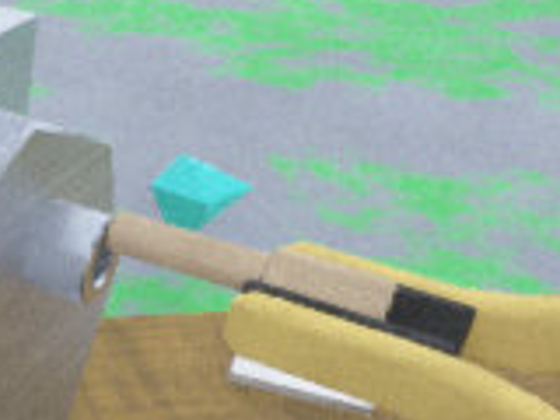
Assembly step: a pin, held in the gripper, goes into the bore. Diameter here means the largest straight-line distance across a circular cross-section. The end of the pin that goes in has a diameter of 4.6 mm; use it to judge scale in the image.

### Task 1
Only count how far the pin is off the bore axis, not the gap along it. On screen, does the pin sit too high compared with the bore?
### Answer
Yes

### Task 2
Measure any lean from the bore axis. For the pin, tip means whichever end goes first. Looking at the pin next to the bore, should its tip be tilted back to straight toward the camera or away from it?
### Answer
Its tip should be tilted back away from the camera.
